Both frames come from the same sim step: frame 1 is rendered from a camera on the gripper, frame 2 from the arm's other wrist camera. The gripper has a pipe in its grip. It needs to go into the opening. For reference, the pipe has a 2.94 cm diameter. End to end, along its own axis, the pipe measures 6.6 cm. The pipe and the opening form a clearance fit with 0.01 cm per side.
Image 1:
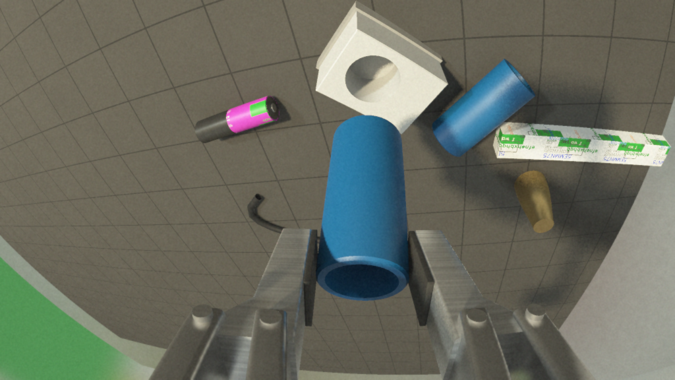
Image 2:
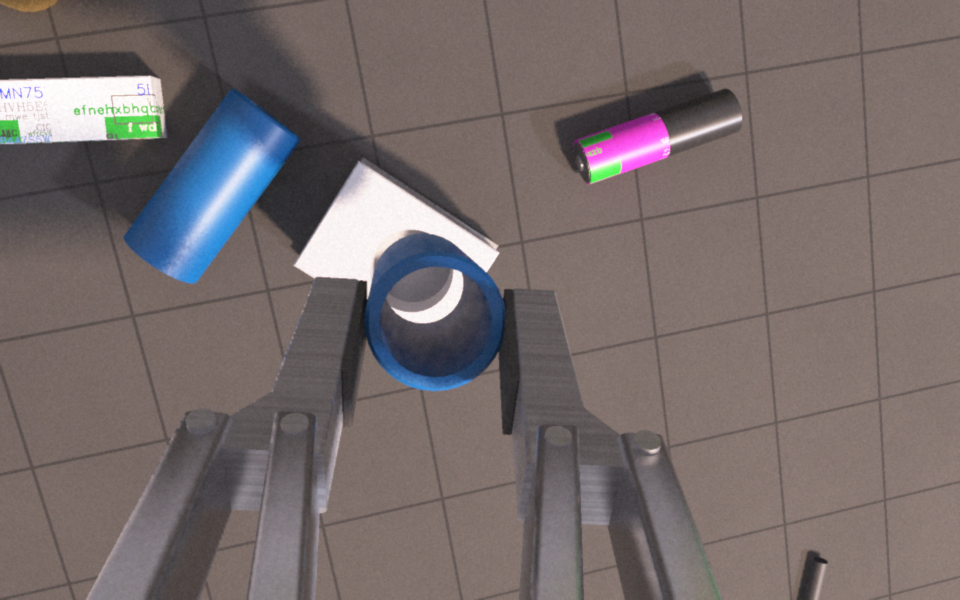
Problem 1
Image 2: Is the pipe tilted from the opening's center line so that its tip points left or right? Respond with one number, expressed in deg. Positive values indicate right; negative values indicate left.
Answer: -2
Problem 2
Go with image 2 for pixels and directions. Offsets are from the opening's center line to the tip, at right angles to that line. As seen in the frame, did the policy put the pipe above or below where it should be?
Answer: Above
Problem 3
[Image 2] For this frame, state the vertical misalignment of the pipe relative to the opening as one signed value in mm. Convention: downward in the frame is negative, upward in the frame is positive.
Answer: +2 mm
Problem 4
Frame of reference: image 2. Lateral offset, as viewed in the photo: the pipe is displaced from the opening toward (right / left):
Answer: Right
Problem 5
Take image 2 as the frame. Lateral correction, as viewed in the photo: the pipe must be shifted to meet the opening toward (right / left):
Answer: Left
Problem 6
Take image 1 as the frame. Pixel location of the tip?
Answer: x=367, y=142
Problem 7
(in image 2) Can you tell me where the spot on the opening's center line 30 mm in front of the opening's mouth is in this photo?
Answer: x=410, y=281
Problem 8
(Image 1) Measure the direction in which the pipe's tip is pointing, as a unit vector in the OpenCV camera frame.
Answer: [0.08, -0.75, 0.66]
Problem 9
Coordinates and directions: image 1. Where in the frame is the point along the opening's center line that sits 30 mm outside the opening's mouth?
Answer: x=375, y=112
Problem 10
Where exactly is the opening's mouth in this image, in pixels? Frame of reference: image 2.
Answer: x=411, y=271
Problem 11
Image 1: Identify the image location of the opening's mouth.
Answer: x=372, y=79
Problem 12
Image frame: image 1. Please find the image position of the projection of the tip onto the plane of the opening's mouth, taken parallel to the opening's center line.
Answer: x=365, y=82
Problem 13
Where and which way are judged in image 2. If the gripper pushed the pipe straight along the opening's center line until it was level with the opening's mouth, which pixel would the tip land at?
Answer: x=423, y=266
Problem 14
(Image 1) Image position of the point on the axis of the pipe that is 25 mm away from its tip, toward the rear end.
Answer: x=366, y=185
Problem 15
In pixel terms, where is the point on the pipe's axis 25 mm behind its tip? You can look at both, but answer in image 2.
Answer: x=427, y=295
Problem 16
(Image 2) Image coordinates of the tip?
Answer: x=423, y=283
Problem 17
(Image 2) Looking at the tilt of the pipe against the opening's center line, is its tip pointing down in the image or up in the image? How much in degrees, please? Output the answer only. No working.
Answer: 0°
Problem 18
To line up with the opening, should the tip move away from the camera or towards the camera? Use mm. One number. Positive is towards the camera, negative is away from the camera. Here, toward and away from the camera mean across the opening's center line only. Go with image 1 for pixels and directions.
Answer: 1
